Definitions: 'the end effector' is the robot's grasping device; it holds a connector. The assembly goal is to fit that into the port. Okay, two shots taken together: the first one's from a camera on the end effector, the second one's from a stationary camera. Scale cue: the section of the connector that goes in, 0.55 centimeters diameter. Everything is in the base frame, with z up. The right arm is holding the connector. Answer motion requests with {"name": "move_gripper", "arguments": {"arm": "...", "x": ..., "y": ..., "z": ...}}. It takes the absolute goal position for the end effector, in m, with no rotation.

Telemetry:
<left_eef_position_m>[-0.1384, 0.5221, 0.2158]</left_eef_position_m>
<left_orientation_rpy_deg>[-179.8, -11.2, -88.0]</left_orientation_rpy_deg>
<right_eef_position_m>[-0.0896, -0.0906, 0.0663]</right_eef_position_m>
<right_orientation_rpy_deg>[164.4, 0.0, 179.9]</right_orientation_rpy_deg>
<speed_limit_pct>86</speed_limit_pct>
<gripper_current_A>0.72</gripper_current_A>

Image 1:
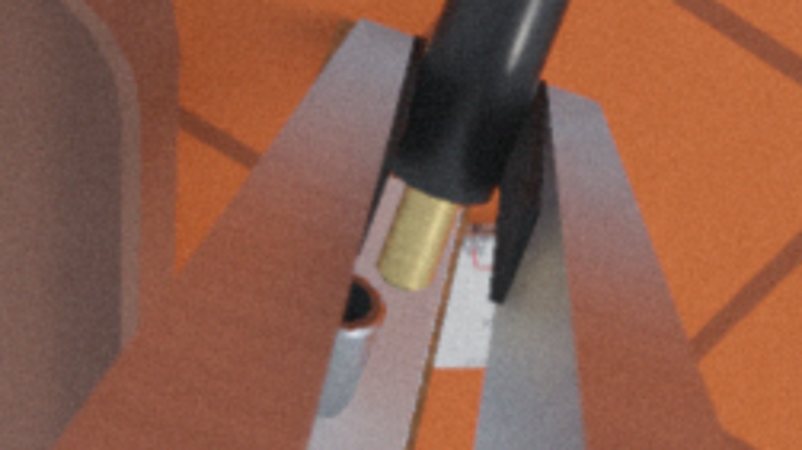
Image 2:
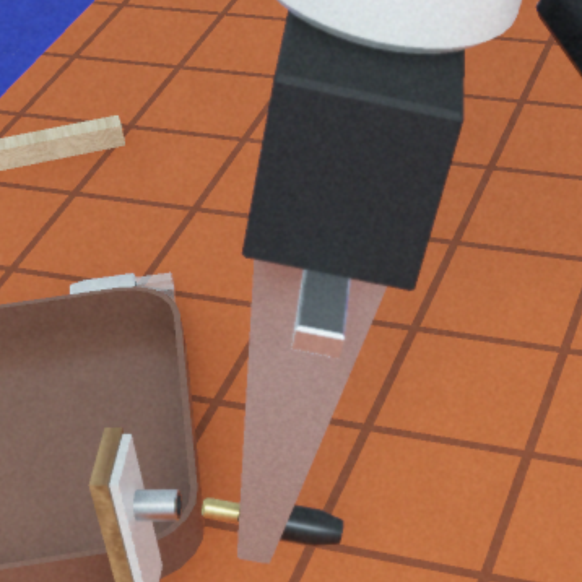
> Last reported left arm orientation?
[-179.8, -11.2, -88.0]
